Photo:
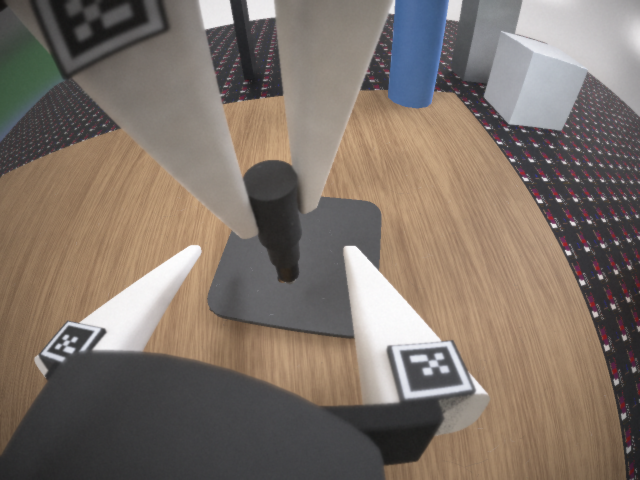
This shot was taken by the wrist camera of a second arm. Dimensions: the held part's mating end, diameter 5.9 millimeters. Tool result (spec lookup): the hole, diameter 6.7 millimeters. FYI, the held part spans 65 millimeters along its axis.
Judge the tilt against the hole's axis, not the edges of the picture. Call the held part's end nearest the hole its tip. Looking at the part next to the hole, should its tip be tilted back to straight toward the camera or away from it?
Its tip should be tilted back toward the camera.
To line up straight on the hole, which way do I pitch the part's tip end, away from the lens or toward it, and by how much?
Toward the lens, 4°
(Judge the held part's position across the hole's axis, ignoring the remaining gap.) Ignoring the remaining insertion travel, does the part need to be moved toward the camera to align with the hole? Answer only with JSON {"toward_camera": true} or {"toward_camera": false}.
{"toward_camera": false}
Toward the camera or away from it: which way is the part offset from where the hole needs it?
Toward
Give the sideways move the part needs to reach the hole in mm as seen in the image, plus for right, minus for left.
-3.0 mm
